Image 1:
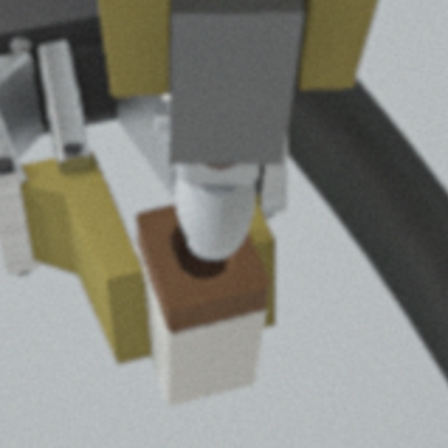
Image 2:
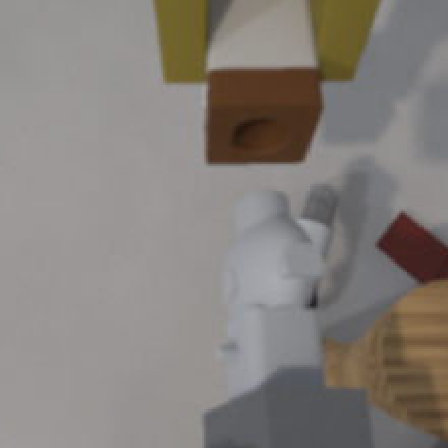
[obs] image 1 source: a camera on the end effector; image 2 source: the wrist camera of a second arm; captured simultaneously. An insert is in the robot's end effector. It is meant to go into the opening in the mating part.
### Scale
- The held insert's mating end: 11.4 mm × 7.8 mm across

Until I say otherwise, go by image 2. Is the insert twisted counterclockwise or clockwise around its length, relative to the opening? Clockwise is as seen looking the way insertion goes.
Clockwise
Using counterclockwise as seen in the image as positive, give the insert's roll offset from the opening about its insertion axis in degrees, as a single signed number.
-16
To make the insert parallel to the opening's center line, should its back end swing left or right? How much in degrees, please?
0°
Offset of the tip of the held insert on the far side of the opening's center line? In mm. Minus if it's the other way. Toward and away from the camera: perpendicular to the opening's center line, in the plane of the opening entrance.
5
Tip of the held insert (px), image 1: (211, 233)
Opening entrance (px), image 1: (201, 248)
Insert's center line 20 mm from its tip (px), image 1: (216, 152)
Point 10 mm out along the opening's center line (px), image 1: (203, 212)
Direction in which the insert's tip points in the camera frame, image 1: [0.00, 0.67, 0.75]
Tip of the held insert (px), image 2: (261, 201)
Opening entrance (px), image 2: (260, 137)
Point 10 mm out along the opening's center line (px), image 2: (264, 190)
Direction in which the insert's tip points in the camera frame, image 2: [-0.03, -0.89, 0.46]
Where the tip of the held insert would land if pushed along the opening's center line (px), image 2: (257, 149)
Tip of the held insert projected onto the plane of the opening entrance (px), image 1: (208, 268)
